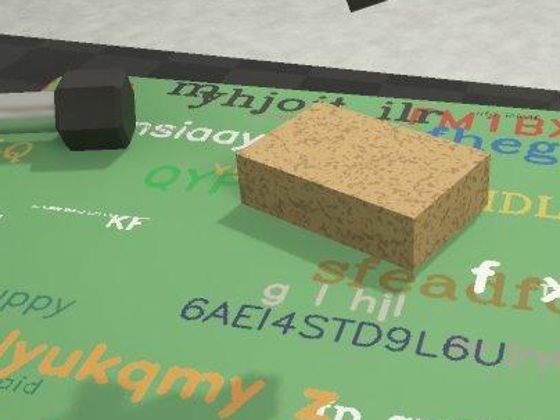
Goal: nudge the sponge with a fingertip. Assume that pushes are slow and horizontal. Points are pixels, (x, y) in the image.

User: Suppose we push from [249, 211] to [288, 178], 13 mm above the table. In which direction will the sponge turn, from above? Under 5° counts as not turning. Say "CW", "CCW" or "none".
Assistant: CW
